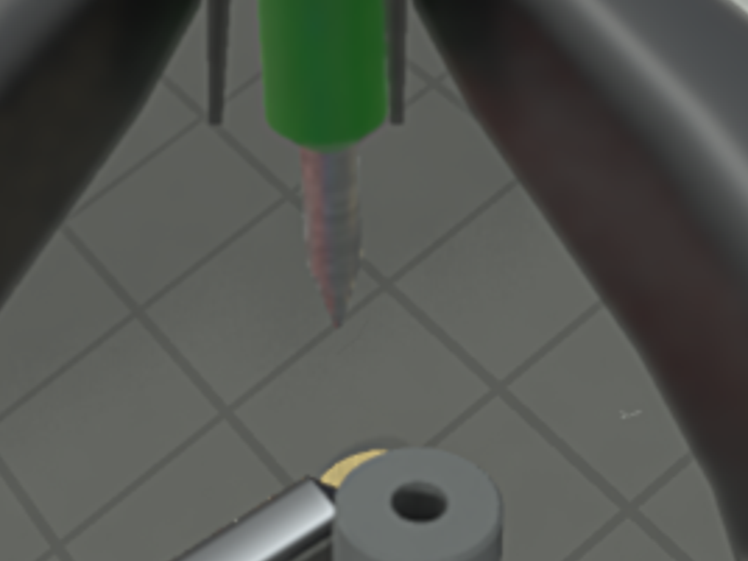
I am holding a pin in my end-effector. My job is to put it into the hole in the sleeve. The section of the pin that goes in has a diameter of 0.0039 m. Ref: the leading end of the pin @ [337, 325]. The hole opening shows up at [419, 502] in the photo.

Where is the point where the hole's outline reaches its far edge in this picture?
[419, 481]
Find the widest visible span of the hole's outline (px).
59 px
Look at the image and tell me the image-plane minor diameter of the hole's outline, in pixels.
41 px
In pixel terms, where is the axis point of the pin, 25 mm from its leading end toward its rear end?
[322, 21]
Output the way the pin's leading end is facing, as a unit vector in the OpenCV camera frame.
[0.04, 0.91, 0.42]
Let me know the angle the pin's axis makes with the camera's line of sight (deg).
52°
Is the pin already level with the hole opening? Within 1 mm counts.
No
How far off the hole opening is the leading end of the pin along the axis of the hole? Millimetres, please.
16 mm
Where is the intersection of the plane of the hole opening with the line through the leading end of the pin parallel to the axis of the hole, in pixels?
[335, 499]
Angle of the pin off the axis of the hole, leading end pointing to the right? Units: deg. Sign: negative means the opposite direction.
+3
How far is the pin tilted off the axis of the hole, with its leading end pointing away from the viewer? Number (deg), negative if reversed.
0
